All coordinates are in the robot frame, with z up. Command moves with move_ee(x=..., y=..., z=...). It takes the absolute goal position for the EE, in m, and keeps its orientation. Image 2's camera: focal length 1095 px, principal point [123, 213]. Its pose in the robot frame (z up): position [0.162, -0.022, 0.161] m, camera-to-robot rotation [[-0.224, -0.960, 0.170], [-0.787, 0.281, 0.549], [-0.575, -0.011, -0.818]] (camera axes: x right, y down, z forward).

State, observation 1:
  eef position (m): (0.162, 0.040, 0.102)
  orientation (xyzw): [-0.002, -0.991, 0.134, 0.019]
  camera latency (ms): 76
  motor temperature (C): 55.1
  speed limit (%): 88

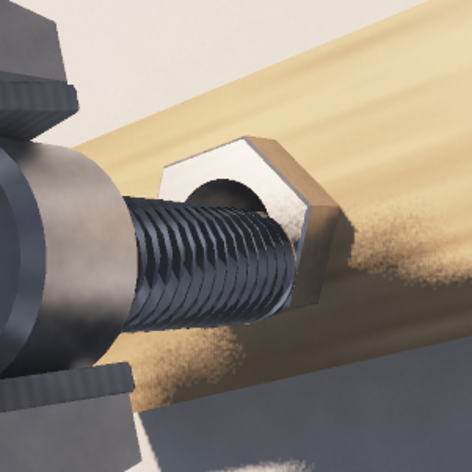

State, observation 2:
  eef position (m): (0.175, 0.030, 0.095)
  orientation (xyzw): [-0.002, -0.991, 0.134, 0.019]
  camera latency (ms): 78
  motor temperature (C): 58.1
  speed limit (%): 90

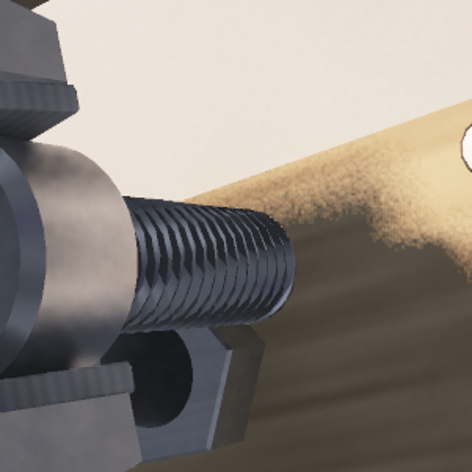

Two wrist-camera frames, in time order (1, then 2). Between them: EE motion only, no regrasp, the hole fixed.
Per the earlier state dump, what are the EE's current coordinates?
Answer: (0.175, 0.030, 0.095)
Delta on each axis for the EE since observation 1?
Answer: (0.013, -0.010, -0.007)
